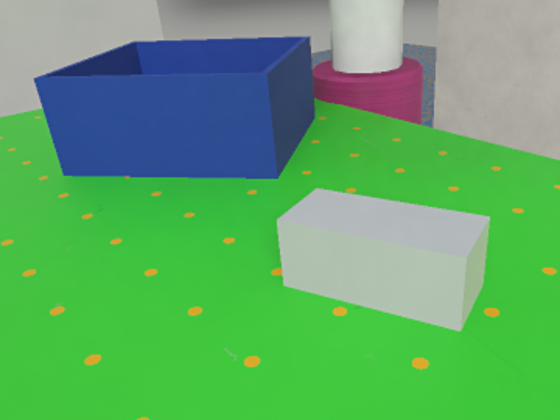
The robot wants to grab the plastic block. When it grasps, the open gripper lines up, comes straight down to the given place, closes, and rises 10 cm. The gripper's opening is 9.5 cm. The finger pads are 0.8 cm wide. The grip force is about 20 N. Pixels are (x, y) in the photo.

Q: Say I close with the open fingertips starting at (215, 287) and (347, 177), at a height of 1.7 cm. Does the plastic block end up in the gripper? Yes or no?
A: No
